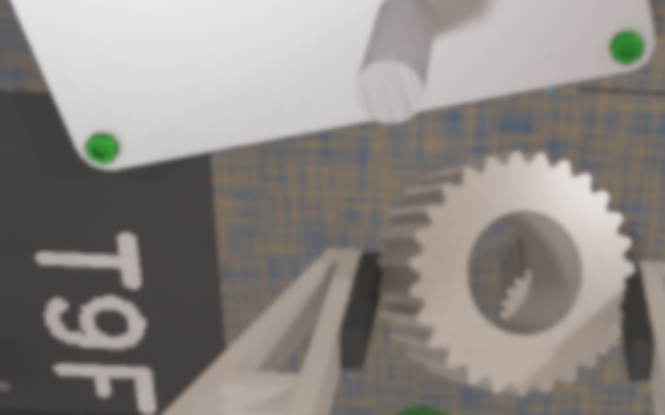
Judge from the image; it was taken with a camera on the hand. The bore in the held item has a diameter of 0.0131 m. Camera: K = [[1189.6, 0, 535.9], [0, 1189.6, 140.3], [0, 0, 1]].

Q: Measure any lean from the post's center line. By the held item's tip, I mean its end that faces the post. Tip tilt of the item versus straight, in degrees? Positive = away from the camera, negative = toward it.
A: +36°

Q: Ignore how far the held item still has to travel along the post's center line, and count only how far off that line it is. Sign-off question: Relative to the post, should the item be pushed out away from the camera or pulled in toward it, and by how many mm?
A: Out away from the camera, 4.6 mm

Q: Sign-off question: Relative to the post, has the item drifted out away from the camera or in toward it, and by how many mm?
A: In toward the camera, 4.6 mm

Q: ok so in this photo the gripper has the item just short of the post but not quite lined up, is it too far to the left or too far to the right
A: too far to the right

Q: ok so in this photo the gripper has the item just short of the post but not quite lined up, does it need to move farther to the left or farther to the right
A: farther to the left

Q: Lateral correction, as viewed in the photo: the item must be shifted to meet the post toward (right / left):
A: Left

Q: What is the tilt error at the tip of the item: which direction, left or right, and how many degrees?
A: Left, 16°

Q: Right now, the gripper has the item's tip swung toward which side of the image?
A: Left
